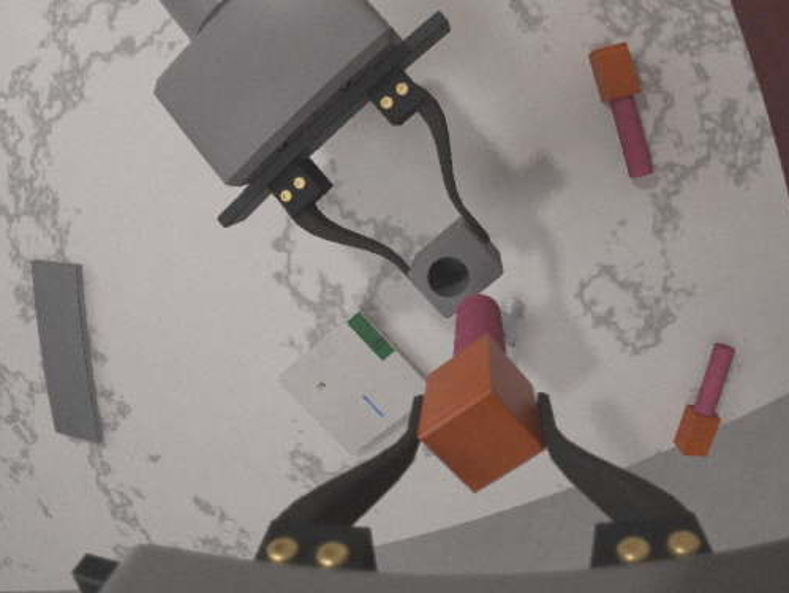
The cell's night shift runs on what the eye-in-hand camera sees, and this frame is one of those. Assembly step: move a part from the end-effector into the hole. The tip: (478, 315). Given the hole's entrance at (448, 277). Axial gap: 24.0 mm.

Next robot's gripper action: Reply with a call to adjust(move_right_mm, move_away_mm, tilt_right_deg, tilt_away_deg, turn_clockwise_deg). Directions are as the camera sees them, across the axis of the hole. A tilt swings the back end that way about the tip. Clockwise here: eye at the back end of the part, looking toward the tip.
adjust(-12.2, -6.8, 0, -1, 0)

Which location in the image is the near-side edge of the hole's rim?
(449, 257)

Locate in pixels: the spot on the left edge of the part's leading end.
(456, 314)

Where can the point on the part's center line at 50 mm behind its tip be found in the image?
(480, 378)

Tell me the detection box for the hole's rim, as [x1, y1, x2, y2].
[427, 257, 469, 297]

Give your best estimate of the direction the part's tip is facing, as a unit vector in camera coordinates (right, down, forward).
[0.01, -0.21, 0.98]

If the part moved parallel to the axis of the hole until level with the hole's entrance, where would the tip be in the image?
(477, 295)
